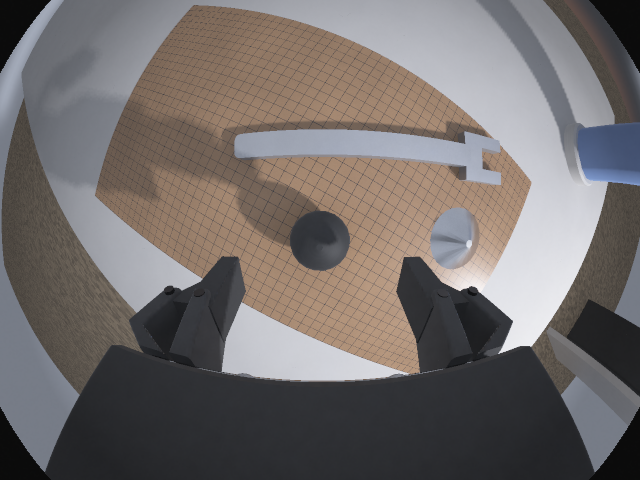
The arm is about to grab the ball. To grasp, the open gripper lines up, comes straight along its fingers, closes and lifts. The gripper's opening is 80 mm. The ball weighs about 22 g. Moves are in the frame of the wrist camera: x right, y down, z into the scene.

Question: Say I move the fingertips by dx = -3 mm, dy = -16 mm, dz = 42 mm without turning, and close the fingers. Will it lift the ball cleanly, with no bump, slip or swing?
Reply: Yes
